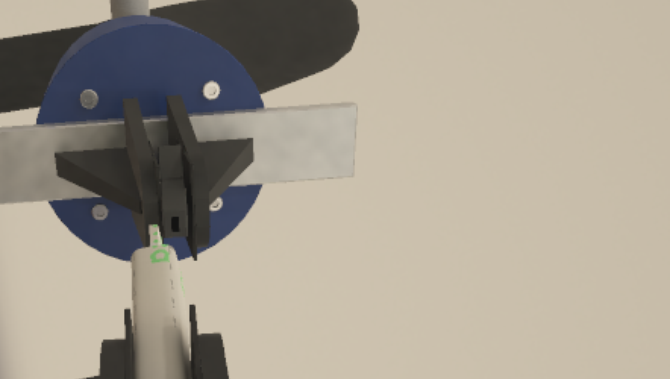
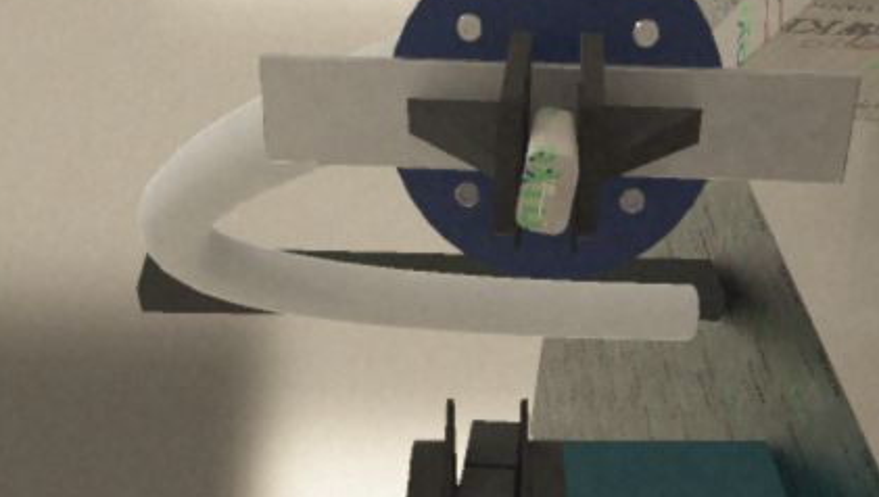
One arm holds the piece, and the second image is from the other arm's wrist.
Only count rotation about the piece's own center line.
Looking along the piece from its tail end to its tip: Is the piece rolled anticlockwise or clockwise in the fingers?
Anticlockwise
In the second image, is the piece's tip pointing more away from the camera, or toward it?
Toward
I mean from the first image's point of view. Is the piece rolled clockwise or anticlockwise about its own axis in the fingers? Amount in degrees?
Anticlockwise, 9°
